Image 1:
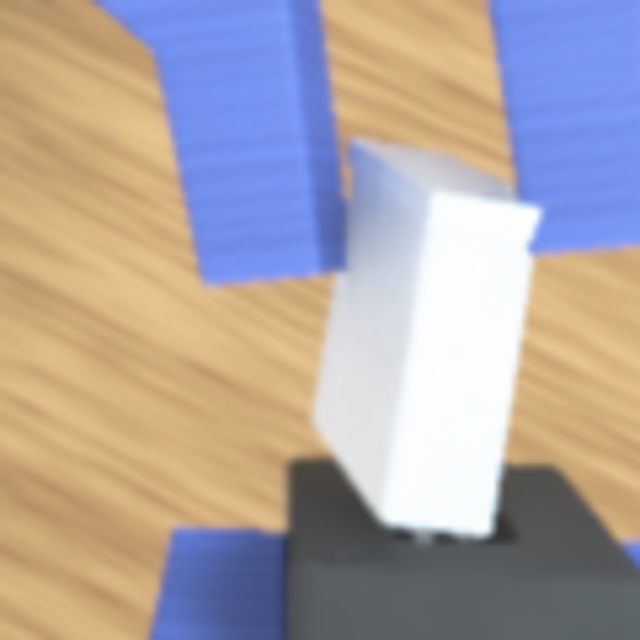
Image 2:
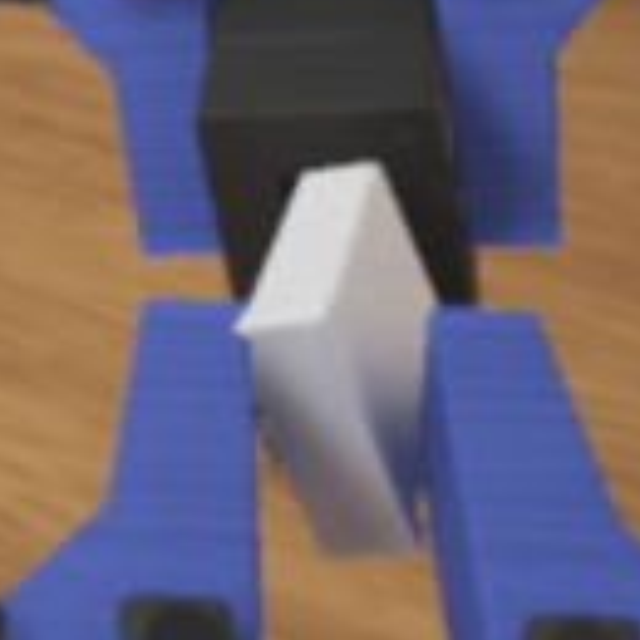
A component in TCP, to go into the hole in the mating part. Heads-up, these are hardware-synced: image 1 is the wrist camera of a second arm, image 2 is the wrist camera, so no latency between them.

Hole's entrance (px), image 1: [443, 507]
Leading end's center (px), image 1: [393, 476]
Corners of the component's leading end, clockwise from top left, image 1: [309, 422], [404, 435], [492, 539], [381, 525]
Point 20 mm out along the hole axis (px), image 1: [436, 210]
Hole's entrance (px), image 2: [341, 259]
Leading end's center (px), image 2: [377, 258]
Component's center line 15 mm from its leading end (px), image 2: [339, 382]
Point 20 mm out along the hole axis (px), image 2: [333, 456]
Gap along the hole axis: 2.3 mm
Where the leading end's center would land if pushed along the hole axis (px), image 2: [377, 238]
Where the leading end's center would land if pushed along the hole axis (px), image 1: [394, 512]

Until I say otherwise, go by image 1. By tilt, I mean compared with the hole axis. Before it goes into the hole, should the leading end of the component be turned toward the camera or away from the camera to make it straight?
toward

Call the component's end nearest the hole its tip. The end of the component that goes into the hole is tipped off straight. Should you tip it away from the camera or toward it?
toward

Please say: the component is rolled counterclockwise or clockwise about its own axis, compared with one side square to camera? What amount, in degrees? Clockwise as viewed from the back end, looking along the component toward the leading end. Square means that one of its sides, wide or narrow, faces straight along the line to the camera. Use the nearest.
21° counterclockwise

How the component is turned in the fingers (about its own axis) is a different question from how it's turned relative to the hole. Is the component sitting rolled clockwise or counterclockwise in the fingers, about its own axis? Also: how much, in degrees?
24° counterclockwise

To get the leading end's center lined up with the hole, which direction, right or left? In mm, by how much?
3.4 mm right

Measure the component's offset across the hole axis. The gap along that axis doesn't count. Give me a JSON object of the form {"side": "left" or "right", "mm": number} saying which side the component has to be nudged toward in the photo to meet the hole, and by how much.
{"side": "right", "mm": 3.4}

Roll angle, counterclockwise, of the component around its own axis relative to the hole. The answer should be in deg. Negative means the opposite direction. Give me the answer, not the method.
14

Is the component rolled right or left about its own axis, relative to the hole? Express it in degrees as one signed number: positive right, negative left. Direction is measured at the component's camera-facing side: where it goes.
14

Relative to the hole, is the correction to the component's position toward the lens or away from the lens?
Away from the lens

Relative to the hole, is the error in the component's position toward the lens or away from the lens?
Toward the lens
